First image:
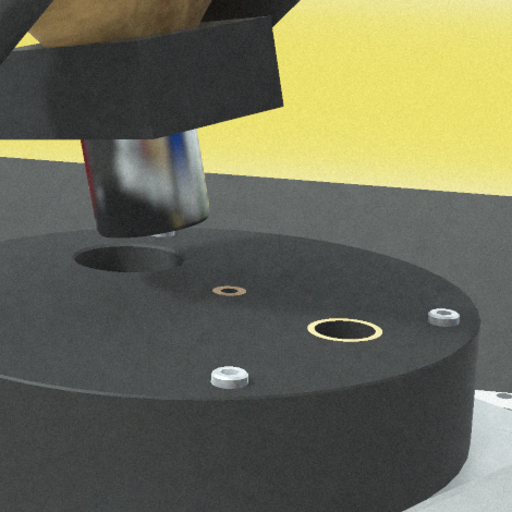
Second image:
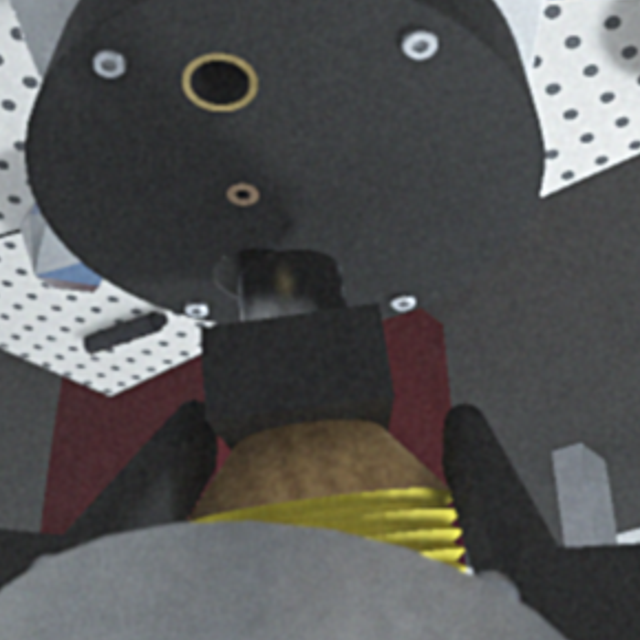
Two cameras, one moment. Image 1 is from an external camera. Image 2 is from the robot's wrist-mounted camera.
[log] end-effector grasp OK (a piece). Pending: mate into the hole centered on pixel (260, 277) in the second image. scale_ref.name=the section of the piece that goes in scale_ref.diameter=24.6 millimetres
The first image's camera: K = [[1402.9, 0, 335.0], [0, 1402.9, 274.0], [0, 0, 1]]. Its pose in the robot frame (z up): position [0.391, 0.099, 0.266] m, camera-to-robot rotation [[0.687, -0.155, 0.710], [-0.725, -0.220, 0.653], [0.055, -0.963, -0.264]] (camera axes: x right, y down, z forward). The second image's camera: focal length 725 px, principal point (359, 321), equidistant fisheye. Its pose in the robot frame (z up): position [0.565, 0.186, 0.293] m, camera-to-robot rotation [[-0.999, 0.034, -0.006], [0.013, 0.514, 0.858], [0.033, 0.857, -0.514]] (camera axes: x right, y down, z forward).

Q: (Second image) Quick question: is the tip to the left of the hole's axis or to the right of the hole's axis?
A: Right
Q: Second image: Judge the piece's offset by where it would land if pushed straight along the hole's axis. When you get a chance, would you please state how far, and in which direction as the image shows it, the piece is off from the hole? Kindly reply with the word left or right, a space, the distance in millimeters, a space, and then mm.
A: right 7.1 mm
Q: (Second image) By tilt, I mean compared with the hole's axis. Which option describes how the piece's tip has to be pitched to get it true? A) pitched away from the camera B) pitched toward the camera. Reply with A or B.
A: A
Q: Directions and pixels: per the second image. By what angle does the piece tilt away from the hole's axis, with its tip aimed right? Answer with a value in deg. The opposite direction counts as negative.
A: -7
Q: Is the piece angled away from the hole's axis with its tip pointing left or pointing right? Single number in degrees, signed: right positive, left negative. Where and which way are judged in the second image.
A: -7
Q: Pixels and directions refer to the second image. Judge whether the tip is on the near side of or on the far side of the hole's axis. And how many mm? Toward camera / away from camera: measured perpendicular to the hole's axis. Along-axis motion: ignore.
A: Near side, 21.7 mm
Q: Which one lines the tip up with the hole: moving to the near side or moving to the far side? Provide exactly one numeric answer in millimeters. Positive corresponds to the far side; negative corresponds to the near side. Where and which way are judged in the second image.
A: 21.7
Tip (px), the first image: (154, 224)
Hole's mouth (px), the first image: (129, 257)
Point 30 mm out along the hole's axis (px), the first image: (131, 129)
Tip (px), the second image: (289, 272)
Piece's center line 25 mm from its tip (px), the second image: (301, 372)
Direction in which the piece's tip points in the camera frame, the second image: [-0.14, -0.92, 0.37]
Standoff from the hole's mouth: 13.3 mm
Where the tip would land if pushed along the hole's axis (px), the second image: (290, 228)
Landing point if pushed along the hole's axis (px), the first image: (153, 284)
